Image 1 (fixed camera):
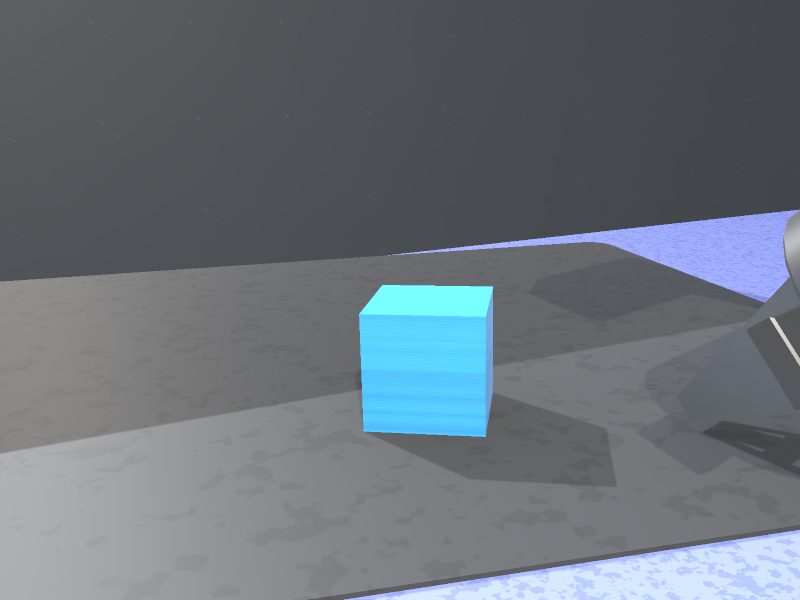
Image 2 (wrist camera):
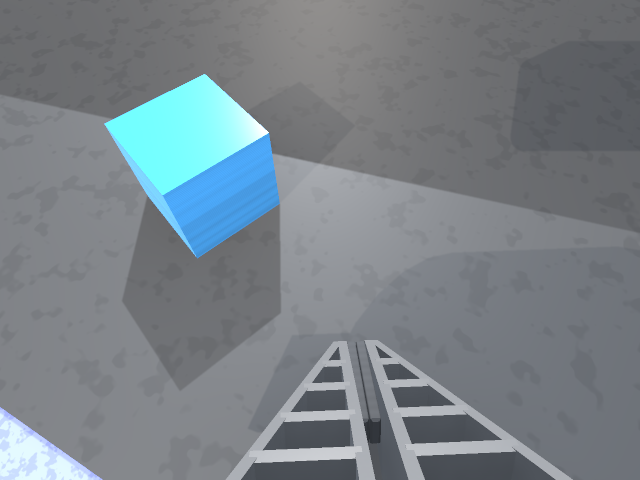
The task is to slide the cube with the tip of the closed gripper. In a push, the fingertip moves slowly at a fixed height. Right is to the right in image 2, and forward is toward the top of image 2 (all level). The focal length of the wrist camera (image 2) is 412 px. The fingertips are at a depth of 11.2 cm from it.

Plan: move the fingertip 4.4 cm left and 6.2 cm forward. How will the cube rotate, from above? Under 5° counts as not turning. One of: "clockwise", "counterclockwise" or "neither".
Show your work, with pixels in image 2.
The push goes from (355, 351) to (221, 174).
In image 2, it goes mostly up.
The center of mass is at (200, 167). Projected to the push's height, it's at (209, 189).
The push's line passes right of the center of mass.
Pushing up, right of the center of mass, turns it counterclockwise.
Answer: counterclockwise
